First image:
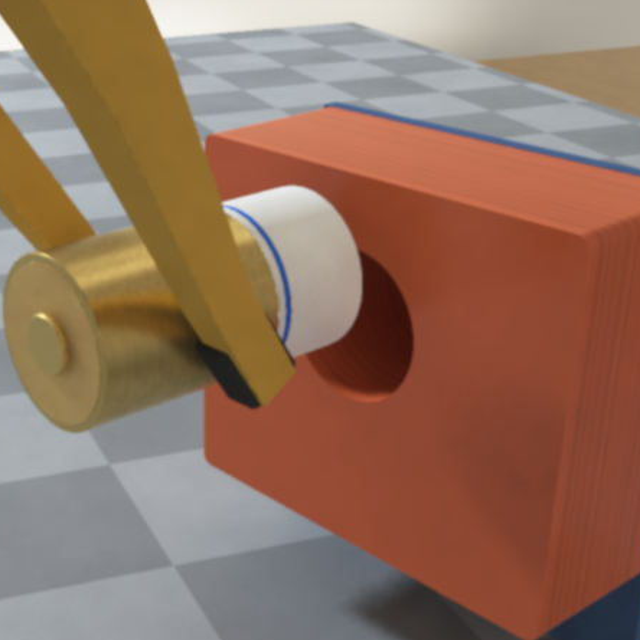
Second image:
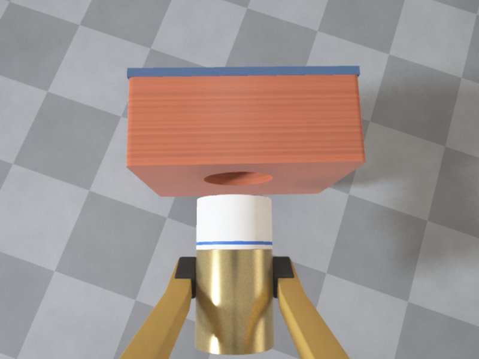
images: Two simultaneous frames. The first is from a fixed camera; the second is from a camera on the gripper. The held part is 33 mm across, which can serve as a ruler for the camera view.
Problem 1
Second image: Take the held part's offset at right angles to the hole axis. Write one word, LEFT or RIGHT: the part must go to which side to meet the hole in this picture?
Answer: RIGHT

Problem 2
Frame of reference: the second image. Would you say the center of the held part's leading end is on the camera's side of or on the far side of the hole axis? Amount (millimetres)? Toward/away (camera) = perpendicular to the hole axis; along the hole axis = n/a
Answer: Camera's side, 15 mm
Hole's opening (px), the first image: [351, 324]
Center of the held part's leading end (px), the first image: [303, 266]
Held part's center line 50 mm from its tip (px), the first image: [101, 328]
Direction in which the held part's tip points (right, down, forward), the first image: [0.80, -0.27, 0.53]
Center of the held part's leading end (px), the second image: [234, 199]
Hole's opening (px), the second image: [238, 179]
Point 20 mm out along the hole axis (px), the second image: [239, 219]
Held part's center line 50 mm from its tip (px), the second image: [234, 317]
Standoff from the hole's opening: 12 mm
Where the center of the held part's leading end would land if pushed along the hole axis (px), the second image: [233, 172]
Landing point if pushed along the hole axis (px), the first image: [345, 253]

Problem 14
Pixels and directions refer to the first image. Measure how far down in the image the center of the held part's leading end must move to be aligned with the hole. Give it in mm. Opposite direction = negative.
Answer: 14

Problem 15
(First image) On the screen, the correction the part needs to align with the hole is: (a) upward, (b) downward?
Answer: (b) downward
